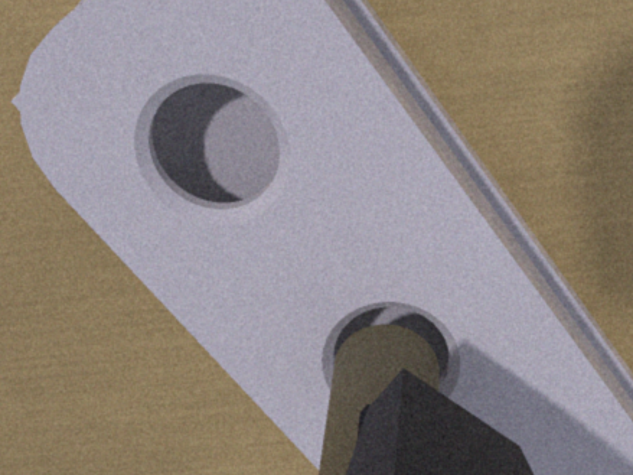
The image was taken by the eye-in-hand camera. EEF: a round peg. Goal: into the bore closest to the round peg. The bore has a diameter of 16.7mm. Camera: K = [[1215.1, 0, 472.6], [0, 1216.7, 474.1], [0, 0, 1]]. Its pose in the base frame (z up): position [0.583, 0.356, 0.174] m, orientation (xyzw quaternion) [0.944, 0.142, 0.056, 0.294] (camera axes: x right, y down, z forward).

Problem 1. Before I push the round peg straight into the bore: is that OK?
Yes. It's lined up and straight, so push it straight in.

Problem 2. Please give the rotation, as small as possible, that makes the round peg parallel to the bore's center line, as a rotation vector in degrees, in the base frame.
[0, 0, 0]

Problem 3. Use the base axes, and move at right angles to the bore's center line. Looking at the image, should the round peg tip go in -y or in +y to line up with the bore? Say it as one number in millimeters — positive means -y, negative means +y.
-1

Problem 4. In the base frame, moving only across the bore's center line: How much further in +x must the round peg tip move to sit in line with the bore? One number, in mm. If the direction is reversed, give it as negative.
0
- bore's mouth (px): (391, 364)
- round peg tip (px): (386, 371)
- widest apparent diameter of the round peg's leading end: 105 px
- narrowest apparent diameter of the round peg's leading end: 91 px
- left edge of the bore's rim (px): (332, 359)
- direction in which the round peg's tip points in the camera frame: [-0.02, -0.57, 0.82]
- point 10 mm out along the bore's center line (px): (388, 400)
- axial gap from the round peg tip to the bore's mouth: 1 mm
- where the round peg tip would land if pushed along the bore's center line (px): (386, 366)
